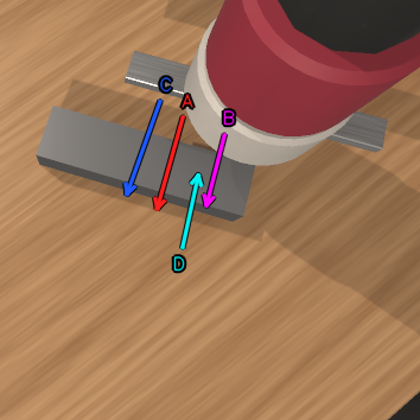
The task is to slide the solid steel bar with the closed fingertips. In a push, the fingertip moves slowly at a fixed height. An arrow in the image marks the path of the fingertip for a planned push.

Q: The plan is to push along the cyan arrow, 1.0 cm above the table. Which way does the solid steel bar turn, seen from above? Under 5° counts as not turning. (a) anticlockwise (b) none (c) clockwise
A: a

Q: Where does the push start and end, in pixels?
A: From (182, 247) to (198, 174)
